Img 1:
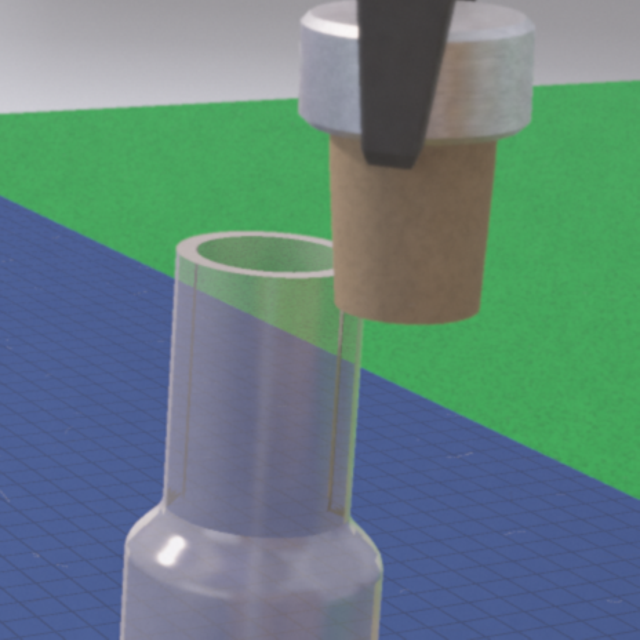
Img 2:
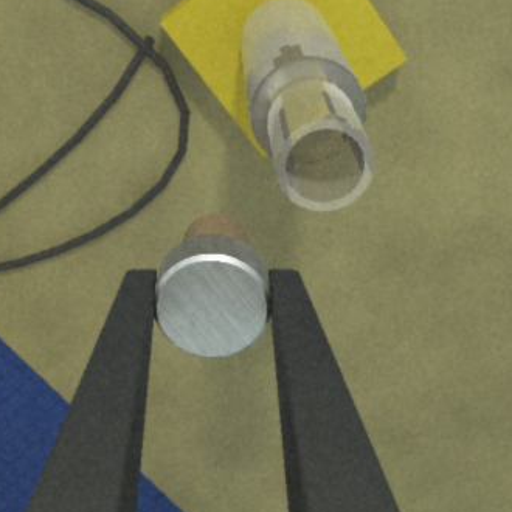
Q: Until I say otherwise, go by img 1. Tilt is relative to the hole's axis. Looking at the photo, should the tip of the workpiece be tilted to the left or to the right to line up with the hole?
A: To the left.
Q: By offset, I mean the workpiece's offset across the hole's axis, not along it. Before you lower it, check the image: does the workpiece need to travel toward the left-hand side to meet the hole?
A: Yes
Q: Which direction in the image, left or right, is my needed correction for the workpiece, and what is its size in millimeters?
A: Left, 16.9 mm
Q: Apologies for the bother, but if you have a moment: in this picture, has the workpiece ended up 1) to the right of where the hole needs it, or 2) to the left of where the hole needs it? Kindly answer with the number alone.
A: 1
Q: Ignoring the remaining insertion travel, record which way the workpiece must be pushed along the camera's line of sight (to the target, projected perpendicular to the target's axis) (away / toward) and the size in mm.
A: Away, 29.7 mm
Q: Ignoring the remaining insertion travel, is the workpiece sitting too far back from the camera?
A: No.
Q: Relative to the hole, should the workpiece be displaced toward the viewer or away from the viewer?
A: Away from the viewer
